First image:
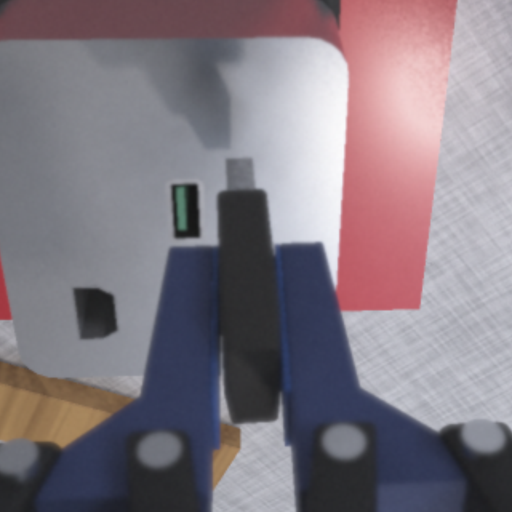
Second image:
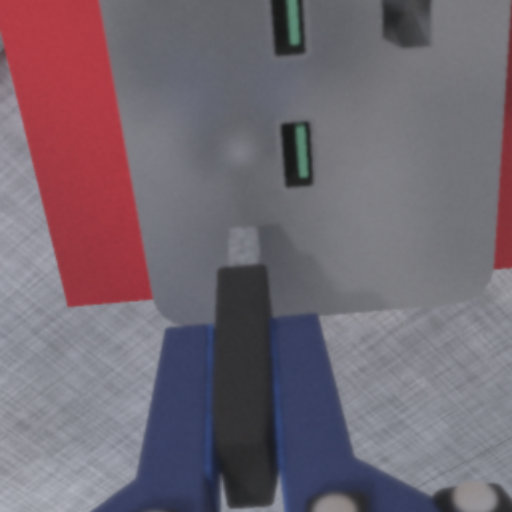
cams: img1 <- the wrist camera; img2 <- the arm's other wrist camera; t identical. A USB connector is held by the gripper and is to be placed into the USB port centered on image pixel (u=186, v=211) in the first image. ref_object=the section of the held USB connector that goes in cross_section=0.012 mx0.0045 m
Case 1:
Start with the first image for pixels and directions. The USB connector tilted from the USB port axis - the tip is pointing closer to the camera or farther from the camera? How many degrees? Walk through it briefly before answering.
If it were straight, the USB connector would be seen about 35° from end-on
It's seen about 32° from end-on
Its rear end leans 35 - 32 = 3° closer to the camera, so its tip points farther from the camera
Answer: farther, 3°
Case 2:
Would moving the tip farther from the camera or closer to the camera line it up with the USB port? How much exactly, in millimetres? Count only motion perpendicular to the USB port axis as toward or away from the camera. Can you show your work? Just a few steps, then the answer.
The first image: tip at (240, 188), USB port at (186, 211)
The second image: tip at (246, 255), USB port at (297, 155)
Let g be the gap along the axis, d the offset away from the first image's camera, and s the offset to the right in the first image
s ≈ 9.3 mm
In the first image it looks -4.4 mm out along the axis: 0.59 g + 0.8 d - 0.04 s = -4.4
In the second image it looks 15.4 mm out along the axis: 0.48 g - 0.87 d - 0.1 s = 15.4
Solving: g = 10.7 mm, d = -12.9 mm
Answer: farther, 12.9 mm
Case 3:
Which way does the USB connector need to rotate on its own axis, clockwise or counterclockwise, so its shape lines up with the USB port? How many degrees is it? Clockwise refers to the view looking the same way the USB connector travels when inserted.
clockwise, 1°
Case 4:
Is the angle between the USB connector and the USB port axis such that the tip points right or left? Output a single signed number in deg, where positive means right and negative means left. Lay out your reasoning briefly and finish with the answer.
Tip at (240, 188)
30 mm back along its center line: (248, 303)
If it were straight, that would be at (242, 311)
The difference has a component of 5.2 px right
At about 7.18 px/mm, that's 5.2 / 7.18 = 0.7 mm
Its rear end leans asin(0.7 / 30) = 1° that way, so its tip points left
Answer: -1
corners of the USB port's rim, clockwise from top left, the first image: (170, 183), (198, 183), (200, 238), (174, 238)
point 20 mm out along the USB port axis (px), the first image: (181, 283)
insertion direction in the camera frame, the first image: [-0.06, -0.53, 0.85]
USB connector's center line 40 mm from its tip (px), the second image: (246, 439)
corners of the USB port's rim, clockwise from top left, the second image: (280, 123), (310, 120), (313, 185), (285, 188)
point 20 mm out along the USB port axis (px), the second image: (306, 217)
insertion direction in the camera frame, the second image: [-0.06, -0.53, 0.85]
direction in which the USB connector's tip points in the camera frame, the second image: [-0.03, -0.57, 0.82]
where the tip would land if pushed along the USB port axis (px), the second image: (245, 221)
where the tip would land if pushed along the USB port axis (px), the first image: (239, 153)
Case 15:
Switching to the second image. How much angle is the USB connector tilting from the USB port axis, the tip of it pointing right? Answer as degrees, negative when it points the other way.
1
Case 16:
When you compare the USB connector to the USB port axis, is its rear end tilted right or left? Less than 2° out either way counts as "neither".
neither
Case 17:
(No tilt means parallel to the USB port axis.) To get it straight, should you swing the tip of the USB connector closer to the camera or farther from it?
farther
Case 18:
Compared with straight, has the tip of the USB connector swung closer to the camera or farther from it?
closer
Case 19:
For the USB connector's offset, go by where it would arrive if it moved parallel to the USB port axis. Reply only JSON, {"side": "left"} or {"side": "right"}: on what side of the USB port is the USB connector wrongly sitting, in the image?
{"side": "left"}
